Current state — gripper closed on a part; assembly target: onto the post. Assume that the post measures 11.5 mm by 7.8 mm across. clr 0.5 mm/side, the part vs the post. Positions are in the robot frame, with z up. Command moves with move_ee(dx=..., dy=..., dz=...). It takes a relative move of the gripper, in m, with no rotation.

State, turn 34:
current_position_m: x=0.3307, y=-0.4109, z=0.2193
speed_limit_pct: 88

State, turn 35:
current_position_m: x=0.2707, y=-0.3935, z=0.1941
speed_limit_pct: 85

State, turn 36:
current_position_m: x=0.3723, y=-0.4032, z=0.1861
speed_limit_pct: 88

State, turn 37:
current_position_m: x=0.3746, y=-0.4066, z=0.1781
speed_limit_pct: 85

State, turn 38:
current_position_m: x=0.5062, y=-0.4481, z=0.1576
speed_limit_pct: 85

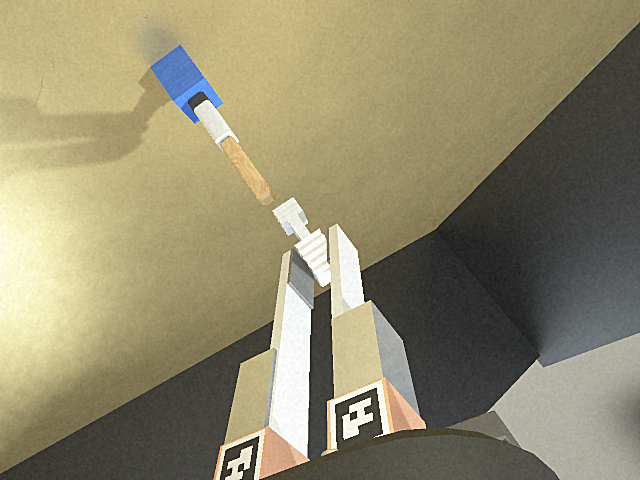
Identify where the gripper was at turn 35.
x=0.2707, y=-0.3935, z=0.1941
